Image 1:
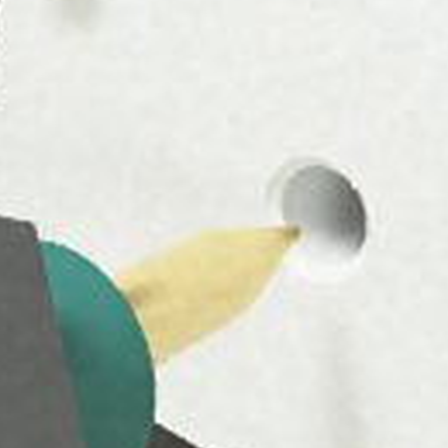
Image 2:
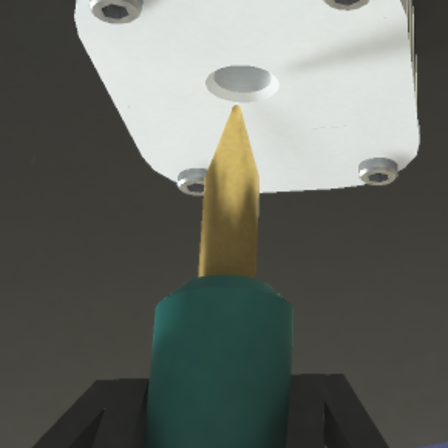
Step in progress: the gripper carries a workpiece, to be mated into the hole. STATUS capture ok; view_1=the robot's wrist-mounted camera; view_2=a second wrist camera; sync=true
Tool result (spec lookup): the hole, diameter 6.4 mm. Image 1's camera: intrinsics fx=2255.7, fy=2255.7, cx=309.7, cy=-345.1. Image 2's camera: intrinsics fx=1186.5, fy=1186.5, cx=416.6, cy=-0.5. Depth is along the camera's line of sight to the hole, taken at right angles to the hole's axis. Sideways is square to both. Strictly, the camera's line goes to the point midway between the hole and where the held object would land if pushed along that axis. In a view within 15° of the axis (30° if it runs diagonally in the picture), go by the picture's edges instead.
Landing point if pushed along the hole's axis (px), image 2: (237, 82)
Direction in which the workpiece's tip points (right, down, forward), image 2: [-0.04, -0.83, 0.56]
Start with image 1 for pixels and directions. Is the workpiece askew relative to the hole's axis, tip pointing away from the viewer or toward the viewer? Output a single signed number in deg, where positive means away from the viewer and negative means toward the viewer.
0
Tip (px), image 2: (236, 107)
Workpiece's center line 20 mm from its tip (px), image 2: (226, 284)
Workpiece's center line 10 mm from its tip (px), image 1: (198, 285)
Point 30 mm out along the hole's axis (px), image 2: (228, 355)
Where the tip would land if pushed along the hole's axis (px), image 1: (323, 216)
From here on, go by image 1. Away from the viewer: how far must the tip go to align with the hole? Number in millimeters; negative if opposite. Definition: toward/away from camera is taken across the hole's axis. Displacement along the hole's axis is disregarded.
+0.6
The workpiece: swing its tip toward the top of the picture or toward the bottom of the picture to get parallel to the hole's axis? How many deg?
0°
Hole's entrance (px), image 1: (316, 219)
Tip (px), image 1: (296, 231)
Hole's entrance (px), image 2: (242, 84)
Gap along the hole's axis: 3.1 mm
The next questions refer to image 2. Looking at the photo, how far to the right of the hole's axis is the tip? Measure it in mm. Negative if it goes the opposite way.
-0.5
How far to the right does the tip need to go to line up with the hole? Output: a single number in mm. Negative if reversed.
+0.5
